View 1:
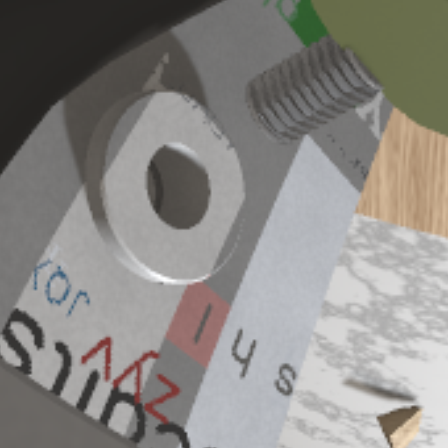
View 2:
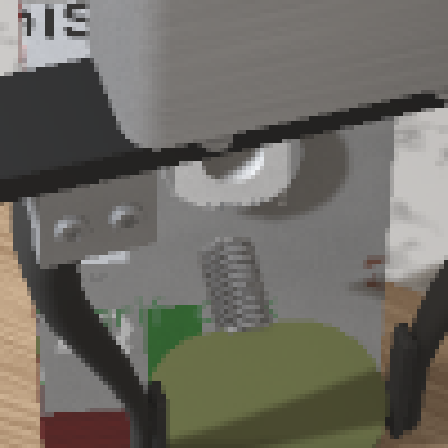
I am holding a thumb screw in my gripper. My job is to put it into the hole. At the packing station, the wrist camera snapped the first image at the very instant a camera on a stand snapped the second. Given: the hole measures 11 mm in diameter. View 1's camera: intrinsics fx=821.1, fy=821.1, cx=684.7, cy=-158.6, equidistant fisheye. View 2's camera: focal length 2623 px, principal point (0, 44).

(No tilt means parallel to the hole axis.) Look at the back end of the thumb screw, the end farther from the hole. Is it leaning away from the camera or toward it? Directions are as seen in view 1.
Away
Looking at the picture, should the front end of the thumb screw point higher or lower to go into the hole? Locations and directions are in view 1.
higher
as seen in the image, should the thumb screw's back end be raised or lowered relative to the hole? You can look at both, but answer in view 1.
it should be lowered.
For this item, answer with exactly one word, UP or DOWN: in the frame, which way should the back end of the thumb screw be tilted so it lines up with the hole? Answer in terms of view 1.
DOWN
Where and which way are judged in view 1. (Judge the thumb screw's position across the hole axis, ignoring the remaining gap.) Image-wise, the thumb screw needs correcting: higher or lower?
Lower
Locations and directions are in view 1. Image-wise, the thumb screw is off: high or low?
High
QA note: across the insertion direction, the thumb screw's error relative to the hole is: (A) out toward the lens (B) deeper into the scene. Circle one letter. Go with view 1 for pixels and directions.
B
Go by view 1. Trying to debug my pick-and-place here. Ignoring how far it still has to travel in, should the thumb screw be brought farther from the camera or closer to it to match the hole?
Closer
